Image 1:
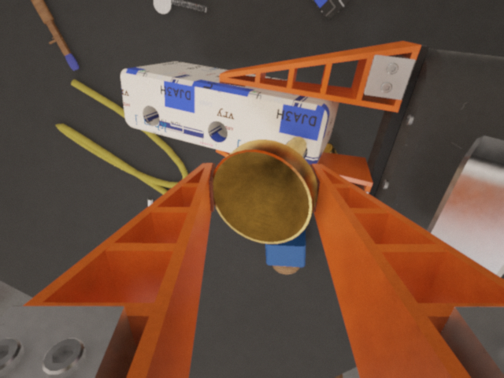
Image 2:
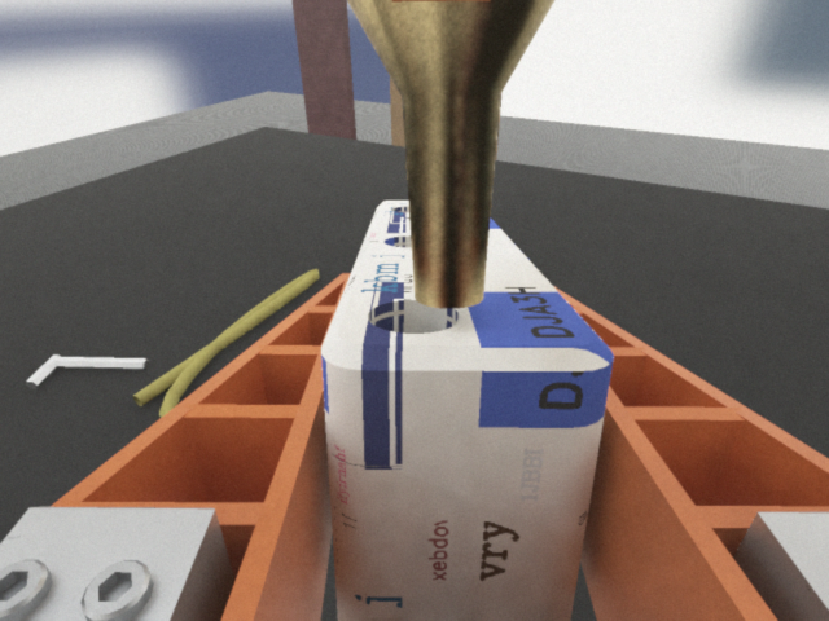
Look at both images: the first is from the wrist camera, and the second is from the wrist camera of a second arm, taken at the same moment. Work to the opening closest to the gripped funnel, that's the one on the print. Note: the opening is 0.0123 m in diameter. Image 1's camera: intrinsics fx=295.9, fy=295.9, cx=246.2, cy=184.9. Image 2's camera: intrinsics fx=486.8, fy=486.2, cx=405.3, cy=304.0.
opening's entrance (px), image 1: (295, 150)
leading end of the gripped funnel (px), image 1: (298, 145)
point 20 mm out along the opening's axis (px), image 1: (284, 165)
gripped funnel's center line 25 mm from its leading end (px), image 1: (283, 164)
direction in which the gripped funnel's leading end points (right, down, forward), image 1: [0.39, -0.45, 0.81]
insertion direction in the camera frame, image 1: [0.38, -0.43, 0.82]
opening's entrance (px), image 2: (413, 315)
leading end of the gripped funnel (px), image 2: (448, 296)
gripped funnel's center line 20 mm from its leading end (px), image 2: (450, 132)
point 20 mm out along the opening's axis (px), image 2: (415, 158)
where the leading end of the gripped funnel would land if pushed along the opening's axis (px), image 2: (448, 318)
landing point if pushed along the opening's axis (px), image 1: (299, 143)
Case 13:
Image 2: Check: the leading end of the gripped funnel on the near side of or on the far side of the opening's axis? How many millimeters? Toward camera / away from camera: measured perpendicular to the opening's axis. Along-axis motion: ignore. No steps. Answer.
1.0 mm to the near side
